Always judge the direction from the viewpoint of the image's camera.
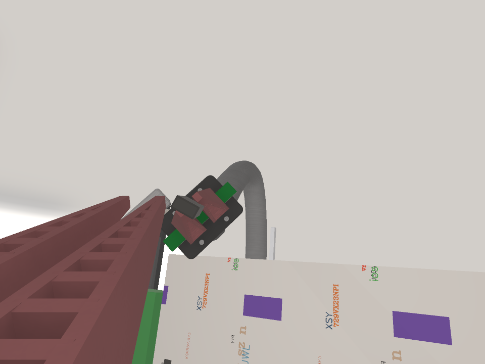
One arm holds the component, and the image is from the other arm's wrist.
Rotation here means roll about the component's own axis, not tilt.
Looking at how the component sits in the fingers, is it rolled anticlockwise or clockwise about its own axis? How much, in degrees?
Anticlockwise, 18 deg

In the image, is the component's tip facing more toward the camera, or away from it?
Toward
